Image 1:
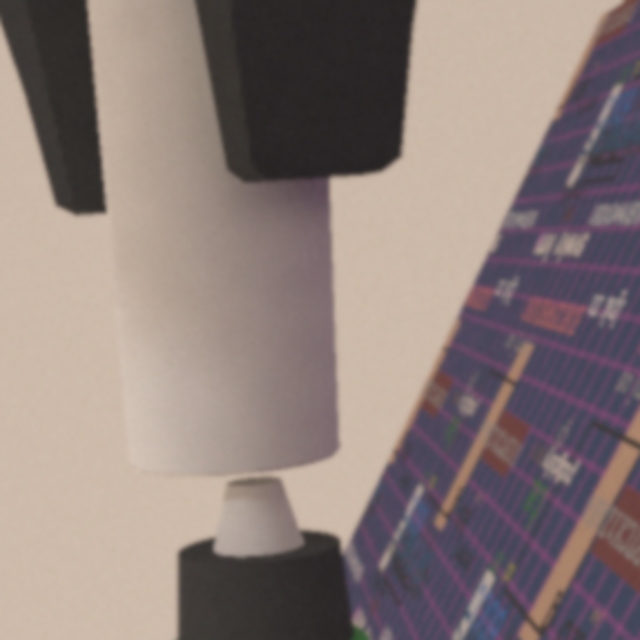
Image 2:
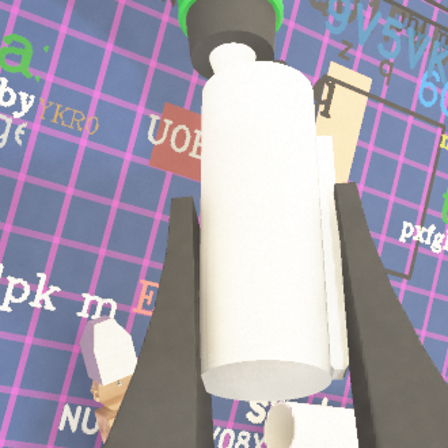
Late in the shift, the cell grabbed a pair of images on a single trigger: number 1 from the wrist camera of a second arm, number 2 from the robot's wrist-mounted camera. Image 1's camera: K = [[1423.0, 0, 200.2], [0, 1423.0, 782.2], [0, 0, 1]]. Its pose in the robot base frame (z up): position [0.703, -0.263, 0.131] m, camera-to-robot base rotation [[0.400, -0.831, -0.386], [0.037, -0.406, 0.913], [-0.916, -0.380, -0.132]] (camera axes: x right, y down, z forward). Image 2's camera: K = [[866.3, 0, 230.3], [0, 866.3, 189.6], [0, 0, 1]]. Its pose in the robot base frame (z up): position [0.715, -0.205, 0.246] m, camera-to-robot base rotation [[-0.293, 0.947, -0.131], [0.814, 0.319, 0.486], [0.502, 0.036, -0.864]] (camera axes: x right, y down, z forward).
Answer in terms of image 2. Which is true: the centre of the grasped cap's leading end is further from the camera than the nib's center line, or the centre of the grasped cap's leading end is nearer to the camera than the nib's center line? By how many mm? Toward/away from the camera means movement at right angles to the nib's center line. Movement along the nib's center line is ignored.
further, 1.0 mm

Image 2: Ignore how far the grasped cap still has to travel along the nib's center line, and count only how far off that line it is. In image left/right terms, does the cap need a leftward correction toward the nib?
Yes

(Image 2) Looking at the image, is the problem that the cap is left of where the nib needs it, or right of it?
It's right of it.

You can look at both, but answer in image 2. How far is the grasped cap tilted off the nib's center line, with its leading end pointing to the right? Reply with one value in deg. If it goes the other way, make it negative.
2

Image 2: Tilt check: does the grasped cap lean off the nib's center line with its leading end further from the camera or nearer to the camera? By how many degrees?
0 degrees
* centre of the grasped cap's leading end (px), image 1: [234, 457]
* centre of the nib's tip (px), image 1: [253, 481]
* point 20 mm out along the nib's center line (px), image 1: [234, 234]
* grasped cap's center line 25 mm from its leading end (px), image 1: [214, 149]
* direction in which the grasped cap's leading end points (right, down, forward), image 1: [0.07, 0.93, 0.37]
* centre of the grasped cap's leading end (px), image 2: [257, 94]
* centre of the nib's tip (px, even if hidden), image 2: [233, 84]
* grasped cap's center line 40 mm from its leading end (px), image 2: [263, 318]
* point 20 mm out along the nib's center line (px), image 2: [238, 187]
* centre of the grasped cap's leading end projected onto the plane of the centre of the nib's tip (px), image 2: [257, 87]
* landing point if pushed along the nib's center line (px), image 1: [236, 476]

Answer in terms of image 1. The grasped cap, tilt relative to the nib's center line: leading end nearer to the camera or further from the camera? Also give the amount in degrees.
further, 1 degree

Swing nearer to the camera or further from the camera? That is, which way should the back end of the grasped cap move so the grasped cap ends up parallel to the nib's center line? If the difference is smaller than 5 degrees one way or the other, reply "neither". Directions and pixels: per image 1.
neither

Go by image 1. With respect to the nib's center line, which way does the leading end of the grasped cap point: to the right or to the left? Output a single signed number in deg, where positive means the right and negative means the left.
-1
